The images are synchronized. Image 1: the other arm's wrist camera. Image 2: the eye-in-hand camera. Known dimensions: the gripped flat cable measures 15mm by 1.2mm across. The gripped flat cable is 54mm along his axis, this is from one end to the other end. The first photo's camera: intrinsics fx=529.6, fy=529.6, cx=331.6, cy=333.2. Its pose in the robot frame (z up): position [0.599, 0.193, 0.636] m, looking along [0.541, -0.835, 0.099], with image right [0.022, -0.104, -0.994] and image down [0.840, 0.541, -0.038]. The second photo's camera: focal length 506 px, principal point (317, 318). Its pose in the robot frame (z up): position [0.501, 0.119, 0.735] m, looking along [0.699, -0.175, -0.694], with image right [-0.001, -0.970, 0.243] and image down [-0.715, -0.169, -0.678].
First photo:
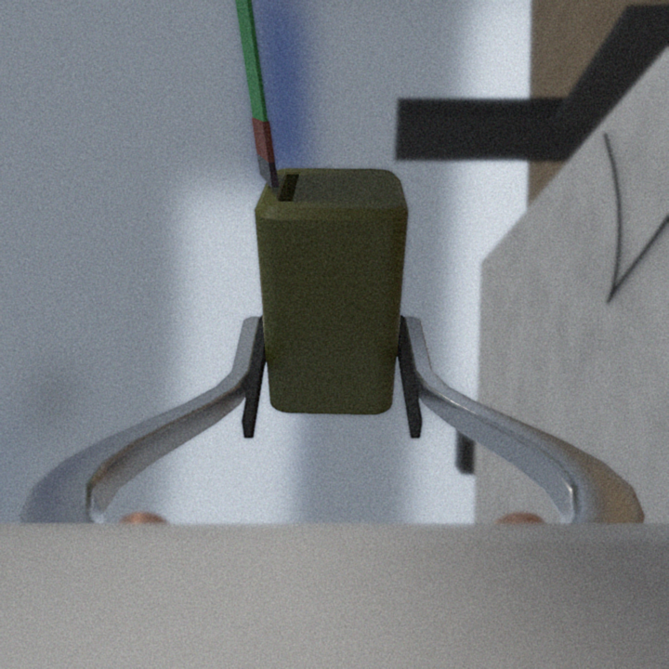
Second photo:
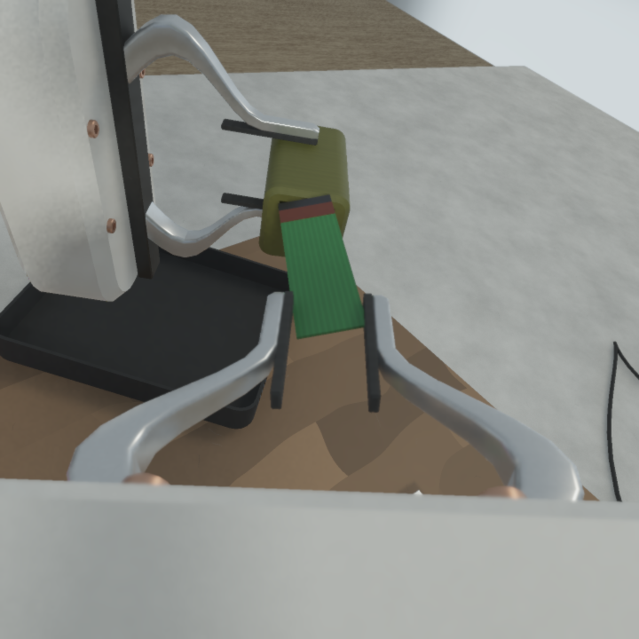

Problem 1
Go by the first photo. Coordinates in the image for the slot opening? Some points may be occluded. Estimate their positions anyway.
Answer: (289, 185)

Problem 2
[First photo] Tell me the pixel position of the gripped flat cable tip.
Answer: (268, 180)

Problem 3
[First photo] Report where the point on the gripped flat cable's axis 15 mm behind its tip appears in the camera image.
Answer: (255, 85)

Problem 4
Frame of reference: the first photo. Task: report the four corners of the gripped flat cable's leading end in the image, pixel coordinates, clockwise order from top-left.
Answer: (259, 175), (265, 174), (279, 187), (271, 188)

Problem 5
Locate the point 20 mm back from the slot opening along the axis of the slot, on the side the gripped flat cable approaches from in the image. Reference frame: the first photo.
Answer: (283, 58)

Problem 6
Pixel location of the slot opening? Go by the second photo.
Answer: (306, 208)

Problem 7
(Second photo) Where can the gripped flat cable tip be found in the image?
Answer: (304, 200)

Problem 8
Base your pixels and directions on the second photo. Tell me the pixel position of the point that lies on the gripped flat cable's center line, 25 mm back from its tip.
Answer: (314, 250)

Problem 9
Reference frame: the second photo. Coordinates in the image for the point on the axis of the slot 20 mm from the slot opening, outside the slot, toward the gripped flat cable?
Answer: (305, 252)

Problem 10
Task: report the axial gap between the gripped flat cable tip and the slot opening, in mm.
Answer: 1.2

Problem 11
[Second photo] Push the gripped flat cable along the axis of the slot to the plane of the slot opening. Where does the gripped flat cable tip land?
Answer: (304, 198)

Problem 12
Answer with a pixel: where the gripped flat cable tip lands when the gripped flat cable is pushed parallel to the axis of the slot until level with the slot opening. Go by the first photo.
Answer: (269, 187)

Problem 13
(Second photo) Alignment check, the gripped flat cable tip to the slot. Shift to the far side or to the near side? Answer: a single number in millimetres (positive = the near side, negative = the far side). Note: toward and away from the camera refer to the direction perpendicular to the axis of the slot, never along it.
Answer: -3.5

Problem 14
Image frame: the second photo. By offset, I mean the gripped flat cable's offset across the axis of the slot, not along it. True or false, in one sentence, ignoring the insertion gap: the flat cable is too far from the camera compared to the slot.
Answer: False, it is not too far from the camera.

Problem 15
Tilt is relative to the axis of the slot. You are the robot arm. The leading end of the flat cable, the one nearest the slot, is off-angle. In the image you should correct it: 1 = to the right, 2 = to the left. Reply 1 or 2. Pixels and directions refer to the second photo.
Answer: 1

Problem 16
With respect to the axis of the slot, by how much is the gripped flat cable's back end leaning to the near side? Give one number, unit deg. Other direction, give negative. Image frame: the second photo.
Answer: 5

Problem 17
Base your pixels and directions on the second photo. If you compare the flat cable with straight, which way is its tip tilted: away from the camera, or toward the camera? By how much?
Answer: Away from the camera, 5 degrees

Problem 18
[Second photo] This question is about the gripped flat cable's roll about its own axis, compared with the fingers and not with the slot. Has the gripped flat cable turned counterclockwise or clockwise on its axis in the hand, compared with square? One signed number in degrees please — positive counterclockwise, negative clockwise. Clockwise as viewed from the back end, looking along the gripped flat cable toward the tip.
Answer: 8

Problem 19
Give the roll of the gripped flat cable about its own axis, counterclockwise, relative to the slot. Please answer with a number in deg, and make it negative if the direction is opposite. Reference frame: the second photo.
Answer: 17

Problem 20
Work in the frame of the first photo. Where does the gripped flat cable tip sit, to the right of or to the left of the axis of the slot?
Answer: left
